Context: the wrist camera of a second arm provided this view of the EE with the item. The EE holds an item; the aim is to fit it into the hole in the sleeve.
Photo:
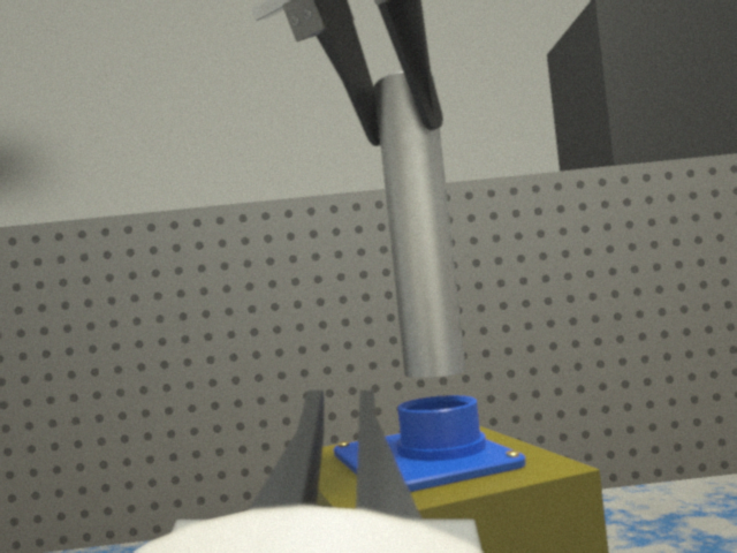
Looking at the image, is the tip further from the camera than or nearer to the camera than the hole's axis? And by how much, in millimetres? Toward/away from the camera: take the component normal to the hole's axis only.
Unclear from this view: probably between 3.0 mm further and 15.0 mm further. A closer look or another angle would help.

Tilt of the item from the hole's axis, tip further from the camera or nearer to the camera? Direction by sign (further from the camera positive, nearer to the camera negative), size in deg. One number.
0

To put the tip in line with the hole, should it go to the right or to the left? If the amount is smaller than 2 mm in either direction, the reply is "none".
none

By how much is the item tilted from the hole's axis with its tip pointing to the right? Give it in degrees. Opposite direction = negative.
0
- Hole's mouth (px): [436, 402]
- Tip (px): [435, 372]
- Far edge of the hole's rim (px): [436, 397]
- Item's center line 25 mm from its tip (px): [429, 319]
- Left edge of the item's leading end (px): [404, 375]
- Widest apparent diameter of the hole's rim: 64 px
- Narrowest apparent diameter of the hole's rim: 12 px
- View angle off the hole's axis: 79°
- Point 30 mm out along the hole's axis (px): [429, 337]

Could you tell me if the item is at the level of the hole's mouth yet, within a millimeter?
No
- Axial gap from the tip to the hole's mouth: 13.4 mm
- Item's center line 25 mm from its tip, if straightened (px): [429, 319]
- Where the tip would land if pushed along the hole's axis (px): [438, 400]
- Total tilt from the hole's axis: 0°
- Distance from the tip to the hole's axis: 4.6 mm
